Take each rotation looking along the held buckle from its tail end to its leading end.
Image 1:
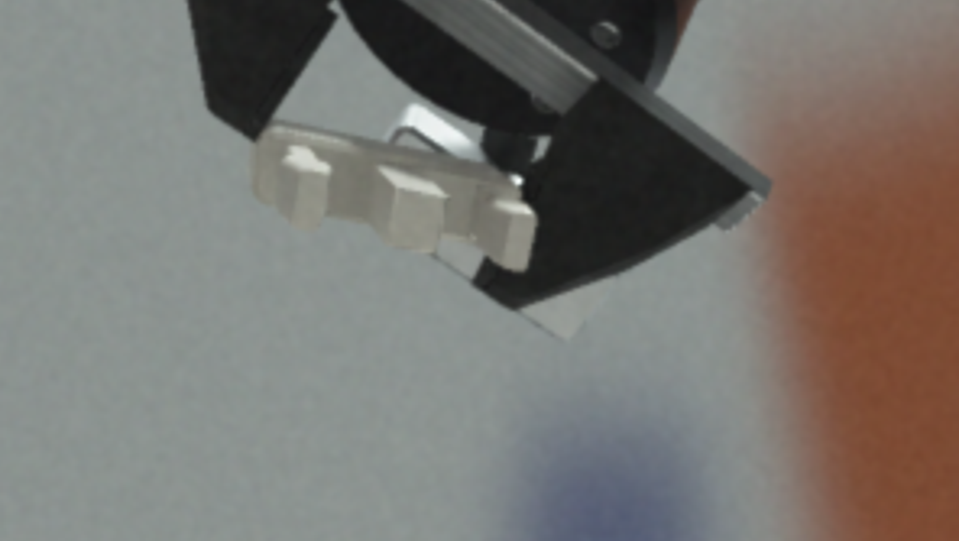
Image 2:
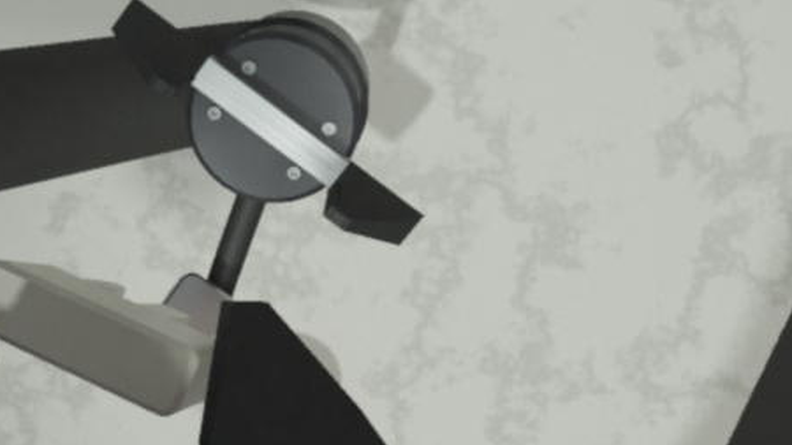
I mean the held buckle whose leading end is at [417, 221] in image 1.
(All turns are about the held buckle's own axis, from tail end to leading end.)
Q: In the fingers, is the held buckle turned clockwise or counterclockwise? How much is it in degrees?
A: Clockwise, 22.5°

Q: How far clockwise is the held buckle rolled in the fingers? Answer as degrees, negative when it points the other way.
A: 22.5
